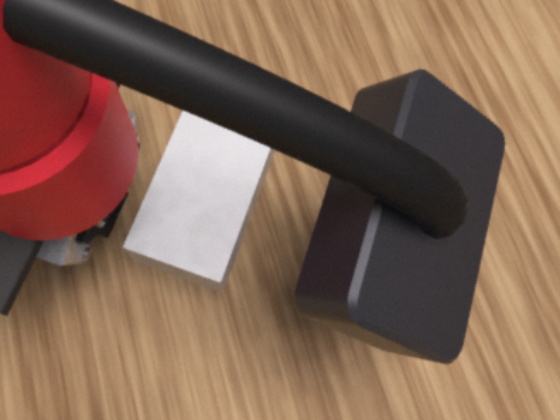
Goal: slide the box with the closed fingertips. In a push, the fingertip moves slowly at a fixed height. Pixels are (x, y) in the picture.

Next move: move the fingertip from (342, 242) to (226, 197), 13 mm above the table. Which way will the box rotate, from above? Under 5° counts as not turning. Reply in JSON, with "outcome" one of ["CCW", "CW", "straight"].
{"outcome": "straight"}
